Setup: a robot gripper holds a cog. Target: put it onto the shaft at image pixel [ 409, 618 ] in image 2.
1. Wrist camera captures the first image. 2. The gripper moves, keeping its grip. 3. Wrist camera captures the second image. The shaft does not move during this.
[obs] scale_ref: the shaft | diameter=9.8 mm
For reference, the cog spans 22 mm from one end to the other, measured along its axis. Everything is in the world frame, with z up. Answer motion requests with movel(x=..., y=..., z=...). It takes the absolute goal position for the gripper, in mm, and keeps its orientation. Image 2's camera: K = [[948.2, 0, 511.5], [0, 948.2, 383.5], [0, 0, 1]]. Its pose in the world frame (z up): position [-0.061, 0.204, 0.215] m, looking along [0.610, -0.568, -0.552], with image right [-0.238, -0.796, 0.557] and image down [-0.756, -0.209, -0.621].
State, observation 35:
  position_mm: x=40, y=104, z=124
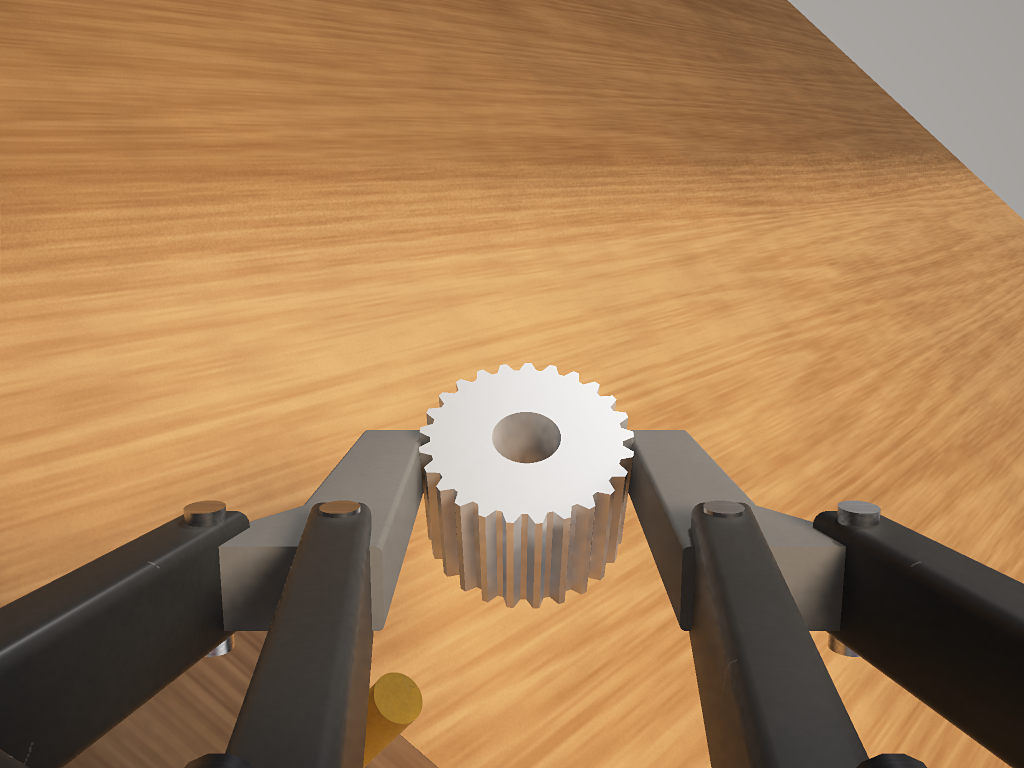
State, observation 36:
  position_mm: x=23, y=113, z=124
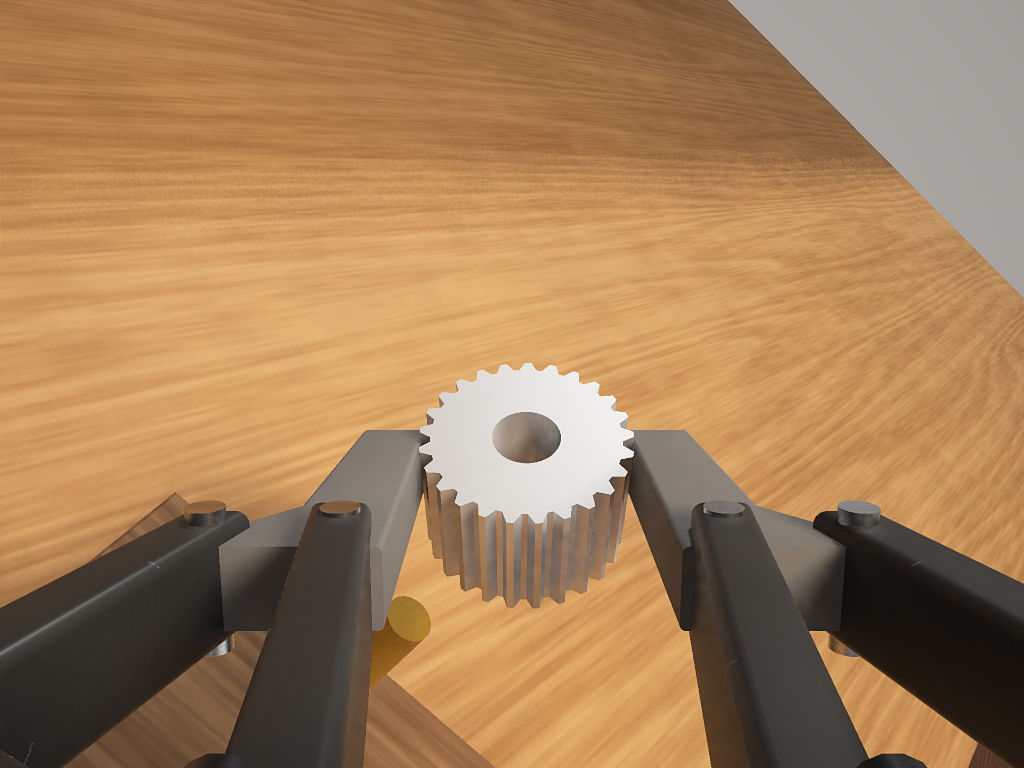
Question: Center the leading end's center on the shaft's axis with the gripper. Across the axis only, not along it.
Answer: movel(x=27, y=112, z=124)
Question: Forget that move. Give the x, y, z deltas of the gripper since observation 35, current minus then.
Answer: x=-17, y=9, z=0
